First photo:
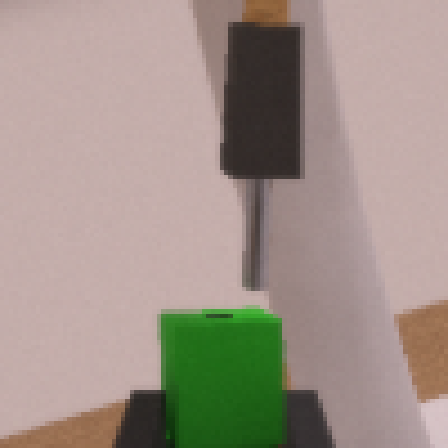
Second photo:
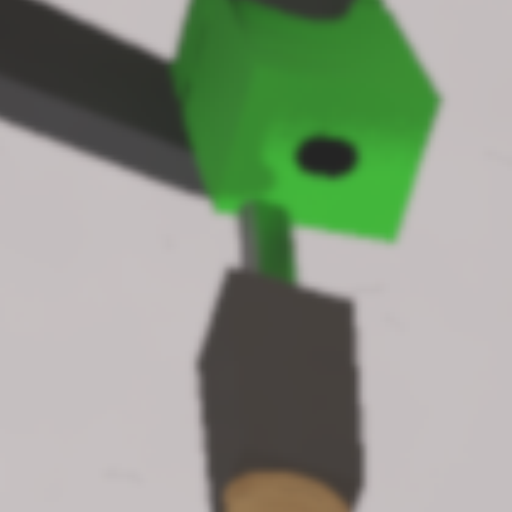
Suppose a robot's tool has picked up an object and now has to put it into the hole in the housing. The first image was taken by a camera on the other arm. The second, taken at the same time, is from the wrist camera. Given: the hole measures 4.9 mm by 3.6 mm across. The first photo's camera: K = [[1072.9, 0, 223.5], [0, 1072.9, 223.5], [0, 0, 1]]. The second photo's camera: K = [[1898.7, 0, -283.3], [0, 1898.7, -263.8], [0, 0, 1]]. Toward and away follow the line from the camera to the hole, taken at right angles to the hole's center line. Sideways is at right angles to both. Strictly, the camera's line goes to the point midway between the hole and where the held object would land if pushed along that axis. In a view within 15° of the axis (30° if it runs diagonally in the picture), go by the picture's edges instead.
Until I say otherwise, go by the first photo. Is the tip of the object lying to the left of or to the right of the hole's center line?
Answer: right

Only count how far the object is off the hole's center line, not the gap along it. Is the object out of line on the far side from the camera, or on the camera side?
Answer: On the camera side, 4 mm.

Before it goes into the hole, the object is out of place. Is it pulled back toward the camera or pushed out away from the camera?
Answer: Pulled back

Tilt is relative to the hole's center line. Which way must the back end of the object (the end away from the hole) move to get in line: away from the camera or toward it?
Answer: Away from the camera

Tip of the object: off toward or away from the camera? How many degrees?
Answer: Away, 8°

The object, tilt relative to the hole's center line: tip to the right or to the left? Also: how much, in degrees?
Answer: 4° left
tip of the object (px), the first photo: [254, 287]
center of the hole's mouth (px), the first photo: [218, 315]
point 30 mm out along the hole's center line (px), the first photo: [210, 76]
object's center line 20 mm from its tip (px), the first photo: [261, 122]
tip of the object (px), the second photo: [265, 216]
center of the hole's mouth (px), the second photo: [326, 157]
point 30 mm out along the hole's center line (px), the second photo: [439, 414]
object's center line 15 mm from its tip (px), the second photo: [274, 340]
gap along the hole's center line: 4 mm
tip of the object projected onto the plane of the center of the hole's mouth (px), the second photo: [255, 189]
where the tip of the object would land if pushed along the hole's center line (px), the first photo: [255, 318]

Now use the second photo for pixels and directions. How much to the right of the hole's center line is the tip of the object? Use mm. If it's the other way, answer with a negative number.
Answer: -6

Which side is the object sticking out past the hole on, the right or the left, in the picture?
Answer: left
